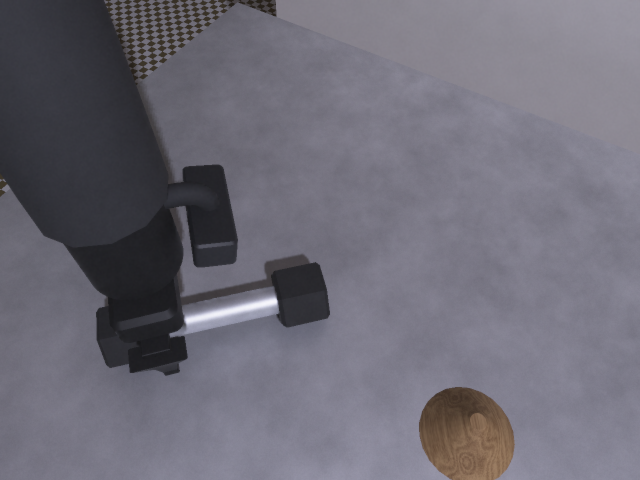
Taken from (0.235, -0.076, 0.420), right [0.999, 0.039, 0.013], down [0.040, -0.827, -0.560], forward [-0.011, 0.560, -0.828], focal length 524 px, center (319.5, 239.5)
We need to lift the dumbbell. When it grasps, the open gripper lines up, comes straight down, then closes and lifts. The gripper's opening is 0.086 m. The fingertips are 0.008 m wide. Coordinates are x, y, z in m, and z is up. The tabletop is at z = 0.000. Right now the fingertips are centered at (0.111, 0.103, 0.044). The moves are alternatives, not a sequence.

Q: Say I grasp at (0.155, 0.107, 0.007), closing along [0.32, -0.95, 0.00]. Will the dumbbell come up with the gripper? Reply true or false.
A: true

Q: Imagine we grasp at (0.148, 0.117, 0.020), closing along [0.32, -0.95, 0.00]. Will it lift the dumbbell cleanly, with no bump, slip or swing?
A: Yes.
